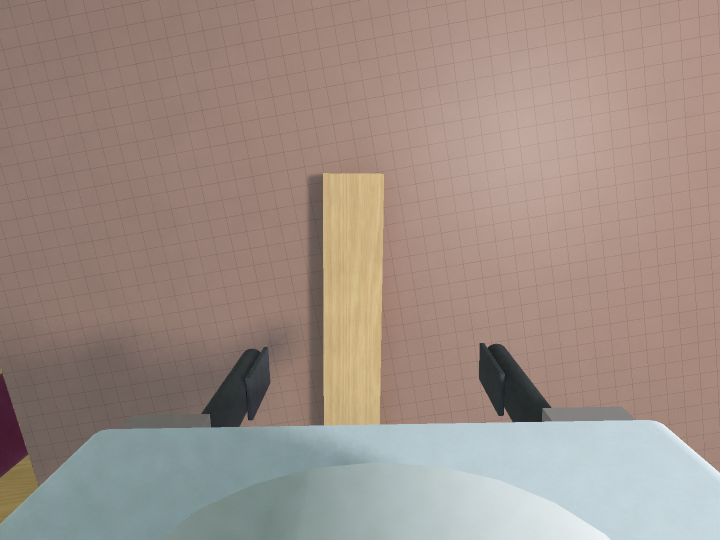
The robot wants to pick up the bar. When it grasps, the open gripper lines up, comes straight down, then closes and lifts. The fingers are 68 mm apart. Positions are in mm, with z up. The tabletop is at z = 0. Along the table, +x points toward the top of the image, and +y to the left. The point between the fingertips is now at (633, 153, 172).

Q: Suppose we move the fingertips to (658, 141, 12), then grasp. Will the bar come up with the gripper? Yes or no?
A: No

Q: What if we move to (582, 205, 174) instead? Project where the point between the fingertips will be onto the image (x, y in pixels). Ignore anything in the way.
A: (219, 503)

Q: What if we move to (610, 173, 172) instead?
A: (312, 426)

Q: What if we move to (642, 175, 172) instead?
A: (304, 334)

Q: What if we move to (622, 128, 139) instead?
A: (436, 359)

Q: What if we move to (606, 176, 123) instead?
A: (319, 379)

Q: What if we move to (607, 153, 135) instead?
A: (372, 388)

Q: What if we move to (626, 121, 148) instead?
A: (457, 356)

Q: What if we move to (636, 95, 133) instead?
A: (519, 319)
